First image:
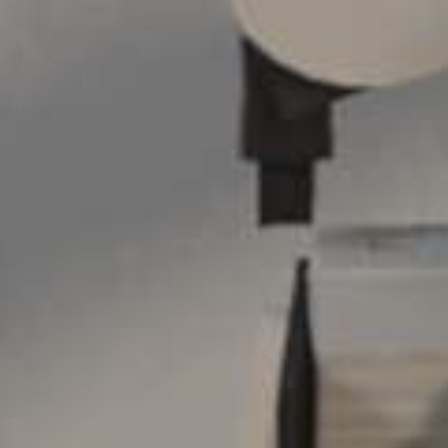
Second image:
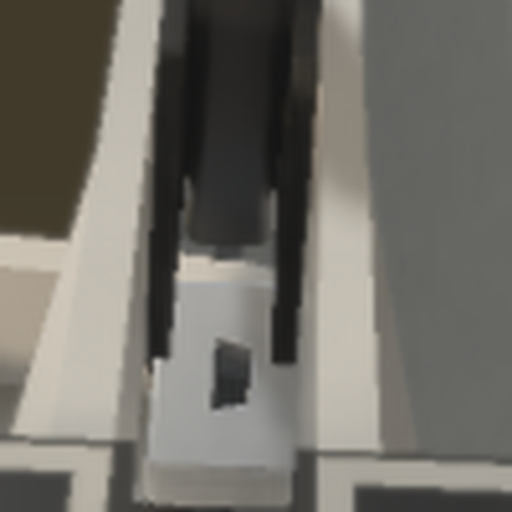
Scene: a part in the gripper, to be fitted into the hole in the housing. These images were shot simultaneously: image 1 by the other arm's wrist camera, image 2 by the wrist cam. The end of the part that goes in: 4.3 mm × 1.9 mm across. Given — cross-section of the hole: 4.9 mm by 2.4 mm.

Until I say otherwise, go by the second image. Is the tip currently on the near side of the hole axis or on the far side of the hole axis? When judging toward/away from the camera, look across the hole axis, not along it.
far side

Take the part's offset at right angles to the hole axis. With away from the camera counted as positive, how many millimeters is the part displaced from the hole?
8.8 mm

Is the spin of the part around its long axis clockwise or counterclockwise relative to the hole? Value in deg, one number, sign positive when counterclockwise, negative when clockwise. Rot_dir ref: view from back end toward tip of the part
2
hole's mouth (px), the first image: [397, 246]
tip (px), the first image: [284, 222]
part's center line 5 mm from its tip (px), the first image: [285, 160]
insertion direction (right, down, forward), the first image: [-0.05, 0.95, 0.30]
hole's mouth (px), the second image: [232, 373]
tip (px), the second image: [228, 234]
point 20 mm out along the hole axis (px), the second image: [241, 244]
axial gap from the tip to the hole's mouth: 2.4 mm
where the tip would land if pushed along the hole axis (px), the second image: [227, 249]
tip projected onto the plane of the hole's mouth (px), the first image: [284, 251]
